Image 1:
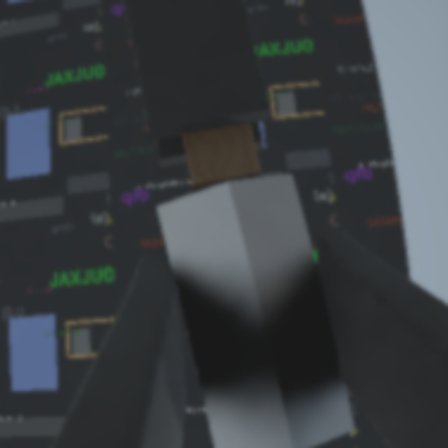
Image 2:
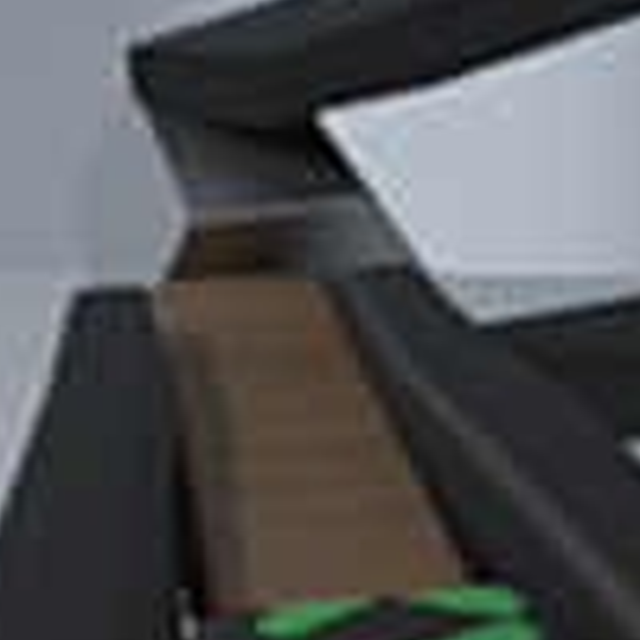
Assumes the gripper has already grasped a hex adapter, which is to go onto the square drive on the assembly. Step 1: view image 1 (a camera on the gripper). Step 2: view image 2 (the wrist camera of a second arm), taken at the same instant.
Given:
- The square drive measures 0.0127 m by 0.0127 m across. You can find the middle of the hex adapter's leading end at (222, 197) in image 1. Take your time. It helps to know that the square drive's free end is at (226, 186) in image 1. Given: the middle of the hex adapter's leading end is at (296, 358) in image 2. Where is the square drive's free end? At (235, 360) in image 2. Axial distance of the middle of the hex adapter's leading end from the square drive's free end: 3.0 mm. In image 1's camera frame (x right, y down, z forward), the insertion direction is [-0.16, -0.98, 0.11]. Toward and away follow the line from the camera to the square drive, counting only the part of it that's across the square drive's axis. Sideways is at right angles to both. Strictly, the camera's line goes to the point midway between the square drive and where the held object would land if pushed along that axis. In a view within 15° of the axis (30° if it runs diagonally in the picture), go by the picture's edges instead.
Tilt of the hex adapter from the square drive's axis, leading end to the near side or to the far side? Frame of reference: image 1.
Near side
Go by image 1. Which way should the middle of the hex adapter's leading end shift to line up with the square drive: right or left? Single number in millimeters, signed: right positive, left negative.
1.1
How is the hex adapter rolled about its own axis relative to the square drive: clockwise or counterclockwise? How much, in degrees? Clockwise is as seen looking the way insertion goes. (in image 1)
3° clockwise
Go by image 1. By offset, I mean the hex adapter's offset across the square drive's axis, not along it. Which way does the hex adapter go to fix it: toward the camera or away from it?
Away from the camera, 5.0 mm.
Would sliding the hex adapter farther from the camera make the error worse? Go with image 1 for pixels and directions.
No
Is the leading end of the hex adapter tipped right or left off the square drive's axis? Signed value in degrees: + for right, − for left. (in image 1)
-4
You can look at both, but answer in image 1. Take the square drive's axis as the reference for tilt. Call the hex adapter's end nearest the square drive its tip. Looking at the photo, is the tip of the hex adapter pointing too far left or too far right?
It's pointing too far left.
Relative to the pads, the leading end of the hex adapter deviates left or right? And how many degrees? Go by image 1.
7° left
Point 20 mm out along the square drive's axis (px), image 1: (246, 290)
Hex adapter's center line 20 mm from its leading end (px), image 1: (249, 304)
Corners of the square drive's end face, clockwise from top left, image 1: (192, 184), (261, 172), (257, 189), (195, 200)
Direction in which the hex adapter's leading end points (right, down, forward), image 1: [-0.23, -0.97, 0.08]
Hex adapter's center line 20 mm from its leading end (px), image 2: (252, 264)
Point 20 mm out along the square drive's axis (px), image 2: (208, 278)
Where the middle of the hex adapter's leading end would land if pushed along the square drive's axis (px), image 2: (302, 372)
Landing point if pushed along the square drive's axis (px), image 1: (219, 181)
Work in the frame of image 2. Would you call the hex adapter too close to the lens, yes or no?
No
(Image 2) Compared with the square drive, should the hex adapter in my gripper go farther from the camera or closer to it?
It should go closer to the camera.
